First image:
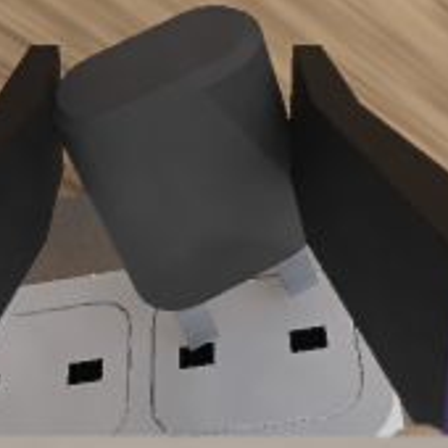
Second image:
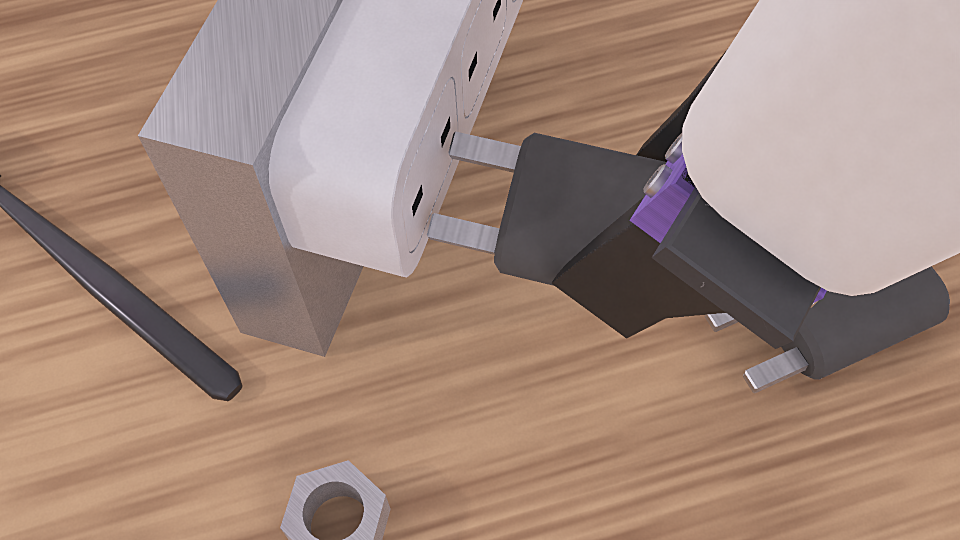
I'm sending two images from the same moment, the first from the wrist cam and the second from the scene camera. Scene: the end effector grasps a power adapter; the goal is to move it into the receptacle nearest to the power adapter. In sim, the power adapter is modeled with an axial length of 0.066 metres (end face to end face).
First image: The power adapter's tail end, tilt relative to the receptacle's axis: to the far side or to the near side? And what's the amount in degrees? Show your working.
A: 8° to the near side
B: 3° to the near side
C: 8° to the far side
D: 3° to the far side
Leading end at (251, 311)
50 mm back along its center line: (179, 130)
If it were straight, that would be at (192, 135)
The difference has a component of 10.1 px to the far side
At about 4.1 px/mm, that's 10.1 / 4.1 = 2.5 mm
Its tail end leans asin(2.5 / 50) = 3° that way, so its leading end points to the near side
So: D
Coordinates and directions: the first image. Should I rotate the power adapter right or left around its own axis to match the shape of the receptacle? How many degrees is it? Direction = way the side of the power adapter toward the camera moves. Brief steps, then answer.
Across its leading end, its midline runs from (187, 344) to (314, 278)
Matched to the receptacle, that would run from (183, 323) to (322, 298)
So it's rolled about 21° right
So: 21° left
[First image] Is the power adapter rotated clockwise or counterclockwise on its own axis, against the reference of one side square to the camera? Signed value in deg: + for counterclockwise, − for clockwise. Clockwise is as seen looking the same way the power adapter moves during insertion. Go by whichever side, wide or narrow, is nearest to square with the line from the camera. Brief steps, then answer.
Across its leading end, its midline runs from (187, 344) to (314, 278)
Square to the camera, that would run from (185, 338) to (317, 283)
So it's rolled about 6° counterclockwise
So: 6
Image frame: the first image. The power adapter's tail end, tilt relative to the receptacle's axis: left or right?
left
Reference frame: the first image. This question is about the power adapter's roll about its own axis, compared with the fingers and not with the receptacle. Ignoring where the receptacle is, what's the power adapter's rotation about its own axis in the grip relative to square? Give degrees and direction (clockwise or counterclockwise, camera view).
21° counterclockwise
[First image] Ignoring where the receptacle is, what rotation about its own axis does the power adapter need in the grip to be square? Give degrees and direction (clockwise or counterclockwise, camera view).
21° clockwise
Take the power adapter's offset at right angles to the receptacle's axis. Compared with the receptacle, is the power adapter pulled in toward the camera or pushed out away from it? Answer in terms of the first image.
Pushed out
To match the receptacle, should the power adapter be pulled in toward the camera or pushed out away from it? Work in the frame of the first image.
Pulled in
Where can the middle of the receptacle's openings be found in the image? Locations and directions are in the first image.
(252, 347)
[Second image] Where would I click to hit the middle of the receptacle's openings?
(431, 165)
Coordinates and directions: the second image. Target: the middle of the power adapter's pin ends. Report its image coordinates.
(440, 185)
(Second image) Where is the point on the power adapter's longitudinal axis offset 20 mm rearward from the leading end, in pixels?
(516, 202)
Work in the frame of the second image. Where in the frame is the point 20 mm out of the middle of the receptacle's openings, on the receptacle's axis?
(507, 184)
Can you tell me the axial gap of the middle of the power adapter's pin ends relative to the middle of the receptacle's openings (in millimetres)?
2.2
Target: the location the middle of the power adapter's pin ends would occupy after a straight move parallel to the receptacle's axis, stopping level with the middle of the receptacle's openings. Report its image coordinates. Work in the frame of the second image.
(432, 182)
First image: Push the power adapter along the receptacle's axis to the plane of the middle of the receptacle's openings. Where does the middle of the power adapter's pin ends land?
(254, 317)
